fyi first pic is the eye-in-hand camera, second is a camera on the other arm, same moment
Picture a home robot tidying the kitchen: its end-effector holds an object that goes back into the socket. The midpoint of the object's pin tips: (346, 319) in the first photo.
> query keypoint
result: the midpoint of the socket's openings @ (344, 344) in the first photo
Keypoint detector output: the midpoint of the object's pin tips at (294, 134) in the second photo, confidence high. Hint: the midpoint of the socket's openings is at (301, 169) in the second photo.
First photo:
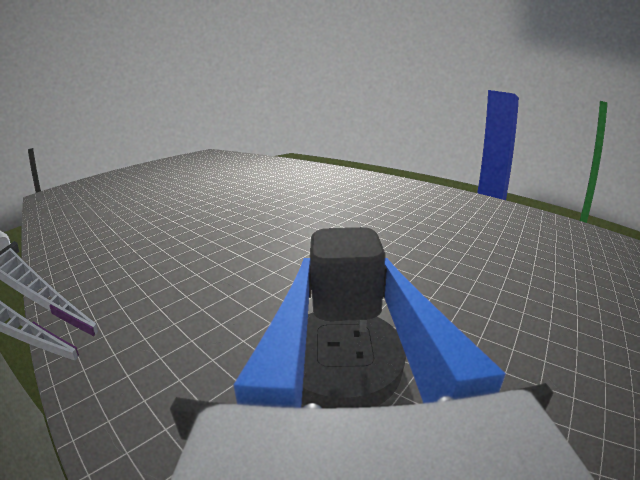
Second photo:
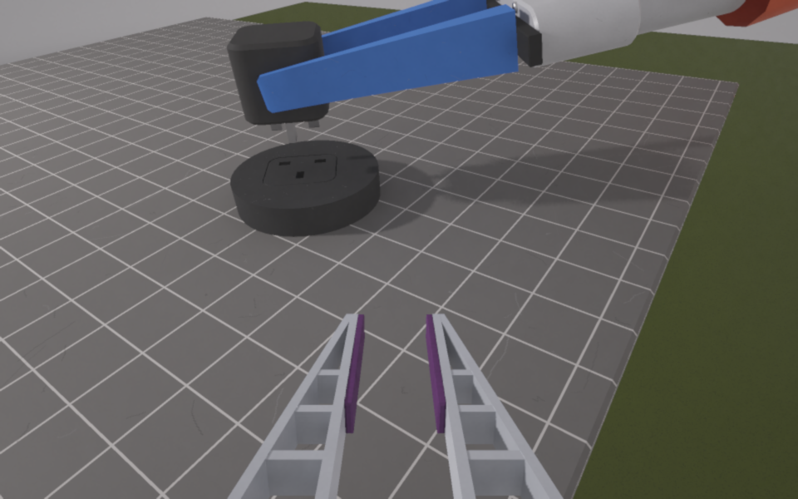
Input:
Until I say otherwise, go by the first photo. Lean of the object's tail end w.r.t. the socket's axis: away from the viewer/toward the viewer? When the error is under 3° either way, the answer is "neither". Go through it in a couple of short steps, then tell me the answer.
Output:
If it were straight, the object would be seen about 52° from end-on
It's seen about 52° from end-on
Its tail end leans 52 - 52 = 0°
Final answer: neither
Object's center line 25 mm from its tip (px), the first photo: (346, 287)
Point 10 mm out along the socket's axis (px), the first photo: (345, 333)
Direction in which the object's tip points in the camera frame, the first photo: [0.04, 0.91, 0.40]
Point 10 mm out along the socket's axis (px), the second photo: (298, 153)
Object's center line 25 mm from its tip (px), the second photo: (286, 92)
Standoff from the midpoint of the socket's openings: 21.9 mm
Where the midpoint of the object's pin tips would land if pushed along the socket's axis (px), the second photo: (300, 169)
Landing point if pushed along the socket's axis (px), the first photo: (344, 343)
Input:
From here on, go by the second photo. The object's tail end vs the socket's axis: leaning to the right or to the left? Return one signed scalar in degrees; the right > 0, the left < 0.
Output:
-1
